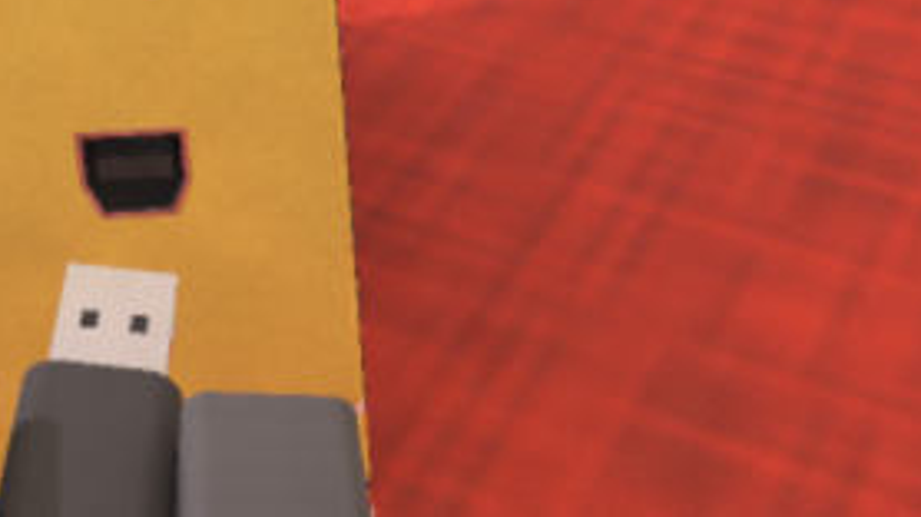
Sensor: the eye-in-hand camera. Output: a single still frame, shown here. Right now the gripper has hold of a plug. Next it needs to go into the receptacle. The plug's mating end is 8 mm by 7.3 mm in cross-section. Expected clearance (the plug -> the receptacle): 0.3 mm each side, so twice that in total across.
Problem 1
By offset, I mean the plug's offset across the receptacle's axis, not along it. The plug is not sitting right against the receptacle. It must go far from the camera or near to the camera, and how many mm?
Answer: Far from the camera, by 4 mm.
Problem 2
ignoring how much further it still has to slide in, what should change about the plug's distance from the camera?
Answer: make it farther
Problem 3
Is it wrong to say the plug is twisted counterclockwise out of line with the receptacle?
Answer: Yes
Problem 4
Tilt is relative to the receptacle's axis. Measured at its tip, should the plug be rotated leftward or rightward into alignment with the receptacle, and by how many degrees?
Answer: Leftward, 3°
